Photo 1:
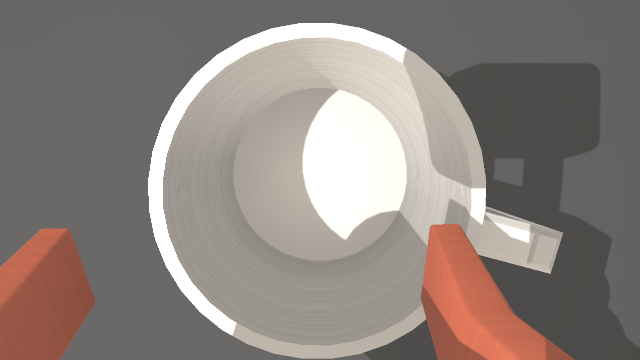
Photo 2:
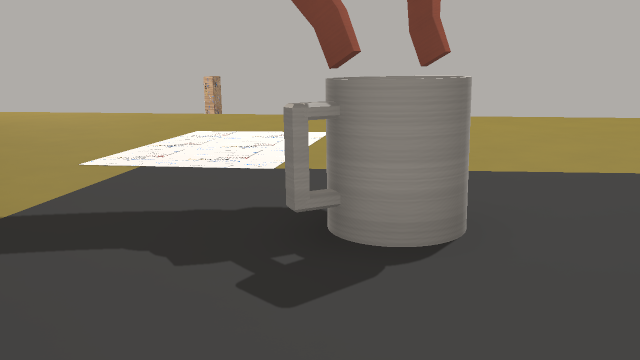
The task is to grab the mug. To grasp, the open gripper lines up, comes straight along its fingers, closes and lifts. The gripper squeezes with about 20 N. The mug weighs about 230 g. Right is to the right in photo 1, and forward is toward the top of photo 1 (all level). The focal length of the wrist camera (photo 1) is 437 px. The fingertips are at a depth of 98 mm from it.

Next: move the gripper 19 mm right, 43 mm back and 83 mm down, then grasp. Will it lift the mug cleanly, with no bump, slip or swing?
No

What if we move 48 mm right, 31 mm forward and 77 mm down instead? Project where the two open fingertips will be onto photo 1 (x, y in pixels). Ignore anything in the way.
(308, 140) and (503, 137)

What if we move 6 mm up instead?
(68, 275) and (431, 271)

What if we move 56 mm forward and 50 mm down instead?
(159, 61) and (393, 58)

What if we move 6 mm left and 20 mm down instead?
(101, 248) and (384, 245)
